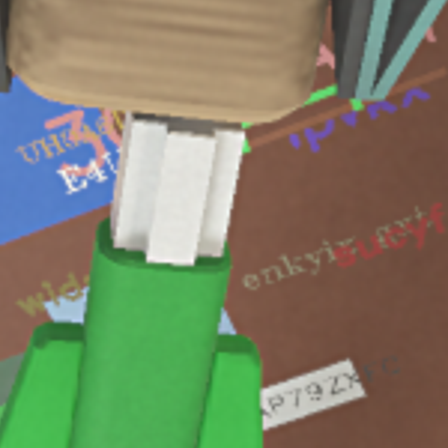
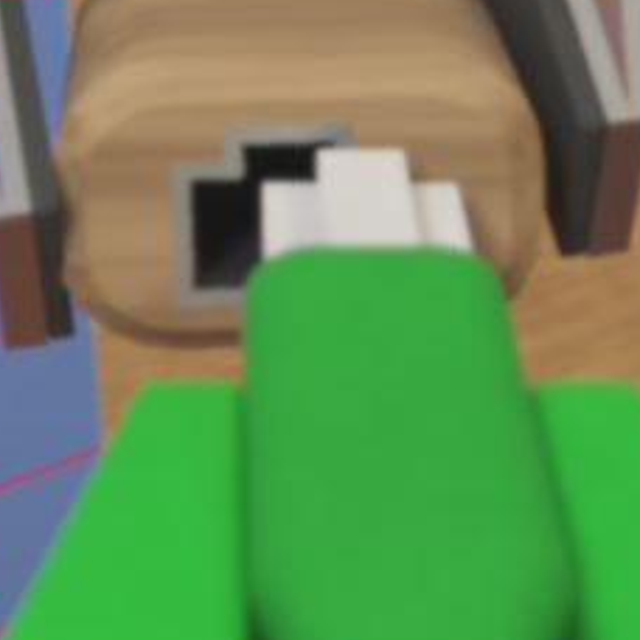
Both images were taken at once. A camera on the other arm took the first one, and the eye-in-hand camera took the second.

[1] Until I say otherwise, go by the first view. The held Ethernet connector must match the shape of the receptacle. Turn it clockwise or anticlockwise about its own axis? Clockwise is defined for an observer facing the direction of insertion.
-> Anticlockwise
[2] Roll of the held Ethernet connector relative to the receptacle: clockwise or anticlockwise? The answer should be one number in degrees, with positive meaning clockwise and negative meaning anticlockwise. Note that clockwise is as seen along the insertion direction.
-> 2
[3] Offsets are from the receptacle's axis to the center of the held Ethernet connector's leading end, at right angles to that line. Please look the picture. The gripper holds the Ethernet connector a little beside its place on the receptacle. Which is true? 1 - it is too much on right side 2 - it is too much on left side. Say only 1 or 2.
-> 1
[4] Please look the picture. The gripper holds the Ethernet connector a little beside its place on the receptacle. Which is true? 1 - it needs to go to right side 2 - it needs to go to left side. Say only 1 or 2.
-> 2
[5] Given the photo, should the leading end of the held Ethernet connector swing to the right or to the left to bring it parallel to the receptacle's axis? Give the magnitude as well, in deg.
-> Left, 1°
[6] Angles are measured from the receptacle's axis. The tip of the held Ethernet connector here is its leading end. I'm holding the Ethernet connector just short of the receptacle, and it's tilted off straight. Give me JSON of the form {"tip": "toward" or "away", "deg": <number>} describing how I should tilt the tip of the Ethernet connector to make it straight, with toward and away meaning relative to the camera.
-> {"tip": "away", "deg": 2}
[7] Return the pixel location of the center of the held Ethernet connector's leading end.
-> (186, 112)
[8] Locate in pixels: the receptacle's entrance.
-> (150, 84)
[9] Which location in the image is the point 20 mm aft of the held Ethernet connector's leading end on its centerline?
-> (157, 279)
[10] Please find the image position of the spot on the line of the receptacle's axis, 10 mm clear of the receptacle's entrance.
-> (137, 173)
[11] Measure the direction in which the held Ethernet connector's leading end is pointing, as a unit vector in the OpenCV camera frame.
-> [0.16, -0.88, -0.46]
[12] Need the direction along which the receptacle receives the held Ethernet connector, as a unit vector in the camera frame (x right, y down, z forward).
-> [0.15, -0.90, -0.42]
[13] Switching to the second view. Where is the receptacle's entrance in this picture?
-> (290, 231)
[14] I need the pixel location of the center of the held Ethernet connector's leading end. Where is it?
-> (358, 232)
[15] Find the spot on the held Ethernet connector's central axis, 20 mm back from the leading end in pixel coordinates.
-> (376, 374)
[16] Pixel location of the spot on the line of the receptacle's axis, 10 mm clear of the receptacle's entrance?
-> (296, 290)
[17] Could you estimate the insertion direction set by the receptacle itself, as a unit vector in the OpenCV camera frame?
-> [-0.01, -0.34, 0.94]
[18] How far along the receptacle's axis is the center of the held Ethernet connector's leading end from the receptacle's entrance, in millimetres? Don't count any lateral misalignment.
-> 2 mm
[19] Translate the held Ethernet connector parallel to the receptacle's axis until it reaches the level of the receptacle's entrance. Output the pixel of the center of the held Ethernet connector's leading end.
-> (356, 219)
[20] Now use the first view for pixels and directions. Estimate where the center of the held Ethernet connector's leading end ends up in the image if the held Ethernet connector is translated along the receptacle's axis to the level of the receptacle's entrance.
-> (189, 91)
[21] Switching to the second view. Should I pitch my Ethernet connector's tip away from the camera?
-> Yes.
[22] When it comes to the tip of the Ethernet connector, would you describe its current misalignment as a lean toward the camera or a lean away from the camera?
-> Toward
